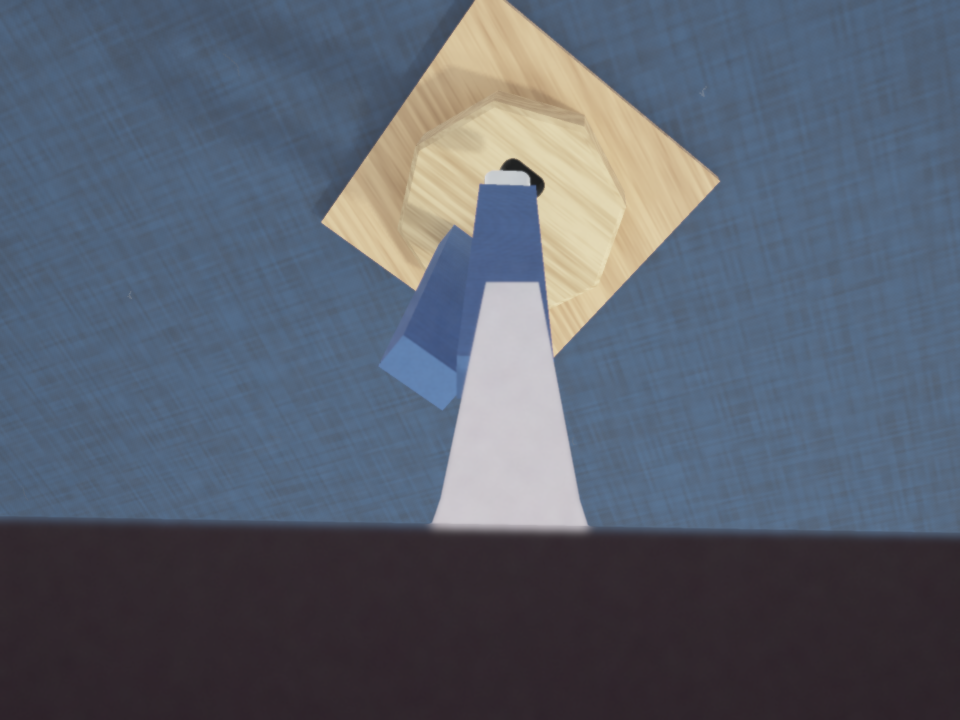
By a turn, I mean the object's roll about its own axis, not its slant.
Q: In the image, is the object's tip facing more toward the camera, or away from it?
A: away
